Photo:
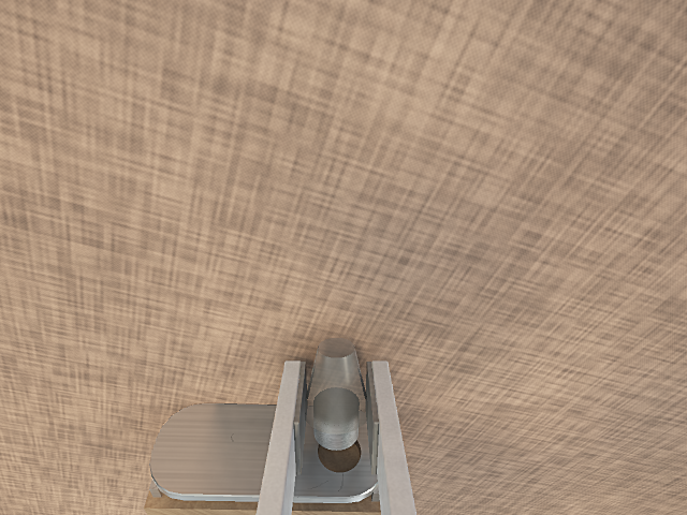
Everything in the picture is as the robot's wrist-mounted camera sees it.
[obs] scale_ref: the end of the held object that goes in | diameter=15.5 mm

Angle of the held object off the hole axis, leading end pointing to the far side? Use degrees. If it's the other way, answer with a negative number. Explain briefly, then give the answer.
If it were straight, the held object would be seen about 29° from end-on
It's seen about 47° from end-on
Its tail end leans 47 - 29 = 18° to the far side, so its leading end points to the near side
So: -18

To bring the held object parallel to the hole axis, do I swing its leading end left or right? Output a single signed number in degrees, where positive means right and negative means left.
-4

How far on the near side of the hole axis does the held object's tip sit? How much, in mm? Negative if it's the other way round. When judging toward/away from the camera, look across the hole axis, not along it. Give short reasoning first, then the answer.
Leading end at [336, 434], hole at [339, 450]
Gap along the axis ≈ 12.7 mm
Pushed straight in, it lands at [334, 452]
Its miss has a component of 1.8 px to the near side
Scale that way ≈ 2.63 px/mm
Offset = 1.8 / 2.63 = 0.7 mm
So: 0.7
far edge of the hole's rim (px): [341, 430]
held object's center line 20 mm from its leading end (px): [336, 386]
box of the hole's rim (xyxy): [317, 430, 360, 472]
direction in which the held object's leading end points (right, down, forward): [0.00, 0.93, 0.38]
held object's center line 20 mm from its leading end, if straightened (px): [339, 401]
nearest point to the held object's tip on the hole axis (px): [341, 432]
